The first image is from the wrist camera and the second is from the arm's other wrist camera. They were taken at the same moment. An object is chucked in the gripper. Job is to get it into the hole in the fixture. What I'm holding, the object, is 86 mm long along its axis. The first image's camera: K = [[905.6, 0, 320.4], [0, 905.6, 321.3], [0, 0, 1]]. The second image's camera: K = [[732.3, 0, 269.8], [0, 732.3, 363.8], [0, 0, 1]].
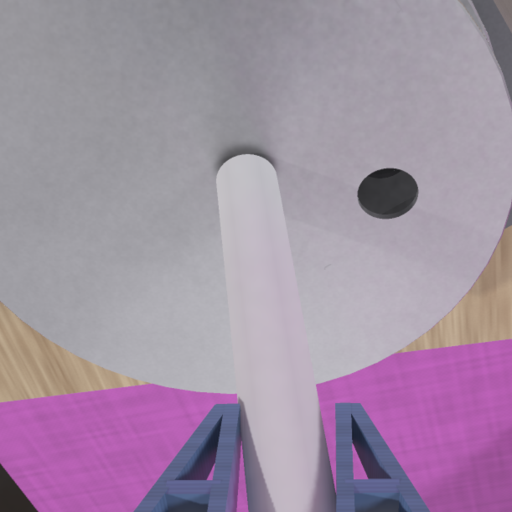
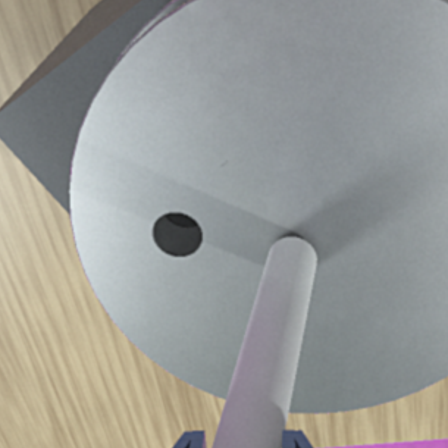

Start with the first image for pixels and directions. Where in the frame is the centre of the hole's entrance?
(387, 194)
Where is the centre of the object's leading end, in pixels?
(246, 180)
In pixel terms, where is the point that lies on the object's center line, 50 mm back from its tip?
(273, 365)
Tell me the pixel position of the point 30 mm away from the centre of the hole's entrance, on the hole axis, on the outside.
(402, 293)
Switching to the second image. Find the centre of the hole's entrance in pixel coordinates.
(177, 235)
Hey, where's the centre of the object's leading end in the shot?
(292, 258)
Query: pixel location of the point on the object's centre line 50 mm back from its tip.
(259, 395)
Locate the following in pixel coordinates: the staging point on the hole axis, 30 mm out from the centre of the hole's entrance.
(157, 306)
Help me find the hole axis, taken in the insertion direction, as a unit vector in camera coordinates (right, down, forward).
[0.04, -0.63, 0.78]
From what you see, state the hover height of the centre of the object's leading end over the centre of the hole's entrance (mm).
2 mm
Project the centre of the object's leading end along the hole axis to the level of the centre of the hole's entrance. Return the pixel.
(292, 255)
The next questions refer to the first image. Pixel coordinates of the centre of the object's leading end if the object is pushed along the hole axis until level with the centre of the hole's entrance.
(247, 175)
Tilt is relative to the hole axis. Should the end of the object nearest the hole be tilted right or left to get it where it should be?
right
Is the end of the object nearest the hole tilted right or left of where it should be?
left
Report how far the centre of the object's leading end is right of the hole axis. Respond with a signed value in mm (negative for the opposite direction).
-27
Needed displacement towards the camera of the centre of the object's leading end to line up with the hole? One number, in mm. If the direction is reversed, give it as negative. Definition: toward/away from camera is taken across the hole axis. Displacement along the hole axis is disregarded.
-6
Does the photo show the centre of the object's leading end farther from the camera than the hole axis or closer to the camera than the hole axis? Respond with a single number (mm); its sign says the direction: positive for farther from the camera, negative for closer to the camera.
-6
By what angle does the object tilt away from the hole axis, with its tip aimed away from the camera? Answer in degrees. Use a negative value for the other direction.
0
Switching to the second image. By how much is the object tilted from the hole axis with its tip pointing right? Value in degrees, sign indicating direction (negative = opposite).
6
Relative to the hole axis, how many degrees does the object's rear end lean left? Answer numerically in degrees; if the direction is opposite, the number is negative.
6
